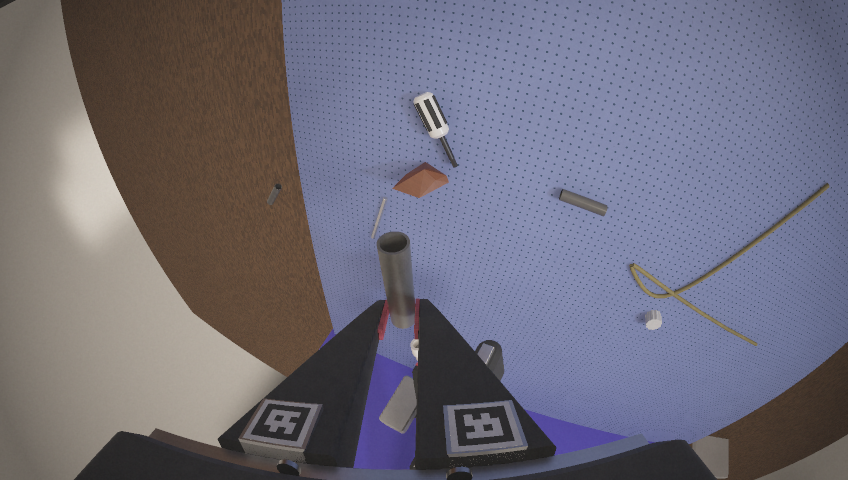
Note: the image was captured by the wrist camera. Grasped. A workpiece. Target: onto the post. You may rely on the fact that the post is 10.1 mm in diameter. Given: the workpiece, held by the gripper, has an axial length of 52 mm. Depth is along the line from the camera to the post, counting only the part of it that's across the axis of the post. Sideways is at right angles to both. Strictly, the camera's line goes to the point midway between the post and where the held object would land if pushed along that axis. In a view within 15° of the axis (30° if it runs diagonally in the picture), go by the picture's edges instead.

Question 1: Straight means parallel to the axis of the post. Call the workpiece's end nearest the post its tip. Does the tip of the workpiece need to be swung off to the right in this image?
Yes.
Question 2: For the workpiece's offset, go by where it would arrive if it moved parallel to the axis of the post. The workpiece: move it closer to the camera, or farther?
Closer
